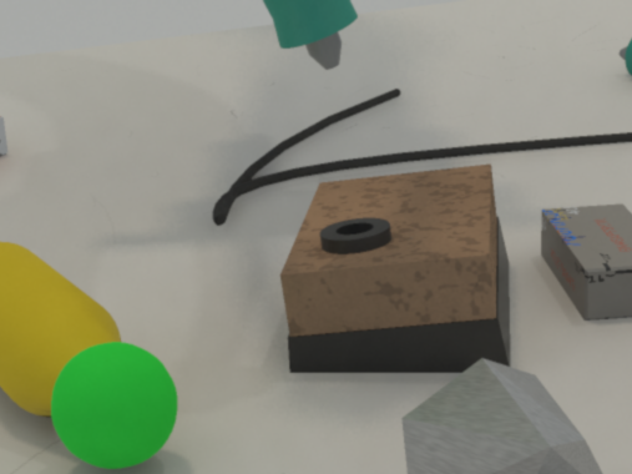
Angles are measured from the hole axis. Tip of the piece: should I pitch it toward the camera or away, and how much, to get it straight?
Toward, 3.4°
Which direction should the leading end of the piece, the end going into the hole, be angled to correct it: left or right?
left
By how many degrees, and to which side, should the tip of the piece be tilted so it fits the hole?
12.7° to the left
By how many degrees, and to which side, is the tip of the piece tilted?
12.7° to the right
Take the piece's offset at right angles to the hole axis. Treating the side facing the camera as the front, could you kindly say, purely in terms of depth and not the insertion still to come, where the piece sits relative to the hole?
In front of it
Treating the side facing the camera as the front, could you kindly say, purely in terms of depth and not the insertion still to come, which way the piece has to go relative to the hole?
Toward the back
